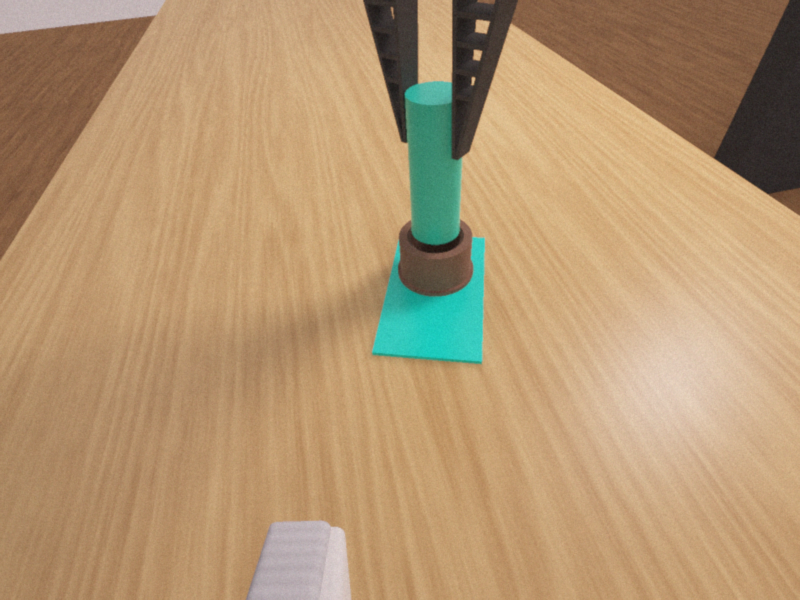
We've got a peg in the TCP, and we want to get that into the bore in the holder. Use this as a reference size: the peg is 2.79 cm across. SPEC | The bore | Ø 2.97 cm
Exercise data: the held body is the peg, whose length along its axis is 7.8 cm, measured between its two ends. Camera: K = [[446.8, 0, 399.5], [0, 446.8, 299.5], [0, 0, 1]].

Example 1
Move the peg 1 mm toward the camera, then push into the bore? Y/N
Yes. It's already straight, so go ahead.
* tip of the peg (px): (435, 229)
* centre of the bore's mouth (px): (435, 235)
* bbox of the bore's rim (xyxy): [410, 220, 460, 251]
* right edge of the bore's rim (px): (460, 234)
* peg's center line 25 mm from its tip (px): (435, 192)
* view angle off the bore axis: 53 deg
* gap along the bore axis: 4 mm
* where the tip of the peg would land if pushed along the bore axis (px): (435, 234)
